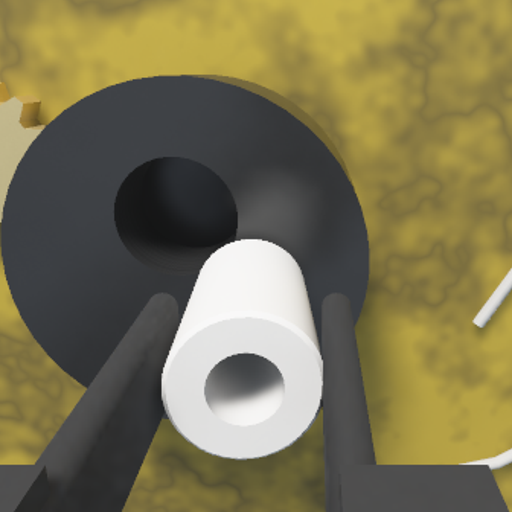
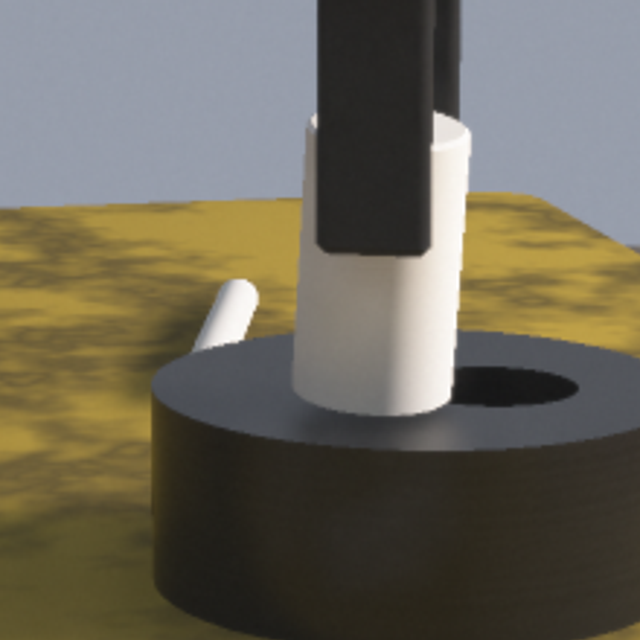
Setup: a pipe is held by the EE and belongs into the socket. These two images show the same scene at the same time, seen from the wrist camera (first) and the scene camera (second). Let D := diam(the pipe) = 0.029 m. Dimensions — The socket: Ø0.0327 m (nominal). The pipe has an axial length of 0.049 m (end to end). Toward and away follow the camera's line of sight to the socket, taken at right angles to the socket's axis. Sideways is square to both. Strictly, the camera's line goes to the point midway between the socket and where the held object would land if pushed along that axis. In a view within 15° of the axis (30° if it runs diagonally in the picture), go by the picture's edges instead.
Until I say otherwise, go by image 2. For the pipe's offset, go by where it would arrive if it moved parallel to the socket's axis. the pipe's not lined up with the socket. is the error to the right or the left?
to the left
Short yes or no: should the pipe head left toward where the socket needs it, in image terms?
No
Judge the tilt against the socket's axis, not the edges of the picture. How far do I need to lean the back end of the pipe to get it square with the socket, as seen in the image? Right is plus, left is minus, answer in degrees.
-3°
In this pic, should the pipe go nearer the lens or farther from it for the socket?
Farther
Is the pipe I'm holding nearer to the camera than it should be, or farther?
It's nearer than it should be.
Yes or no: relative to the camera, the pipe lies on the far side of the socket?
No
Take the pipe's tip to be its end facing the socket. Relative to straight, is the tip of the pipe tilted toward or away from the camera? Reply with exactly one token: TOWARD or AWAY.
AWAY
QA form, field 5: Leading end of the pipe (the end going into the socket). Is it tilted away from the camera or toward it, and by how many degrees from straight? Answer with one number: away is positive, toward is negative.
6°
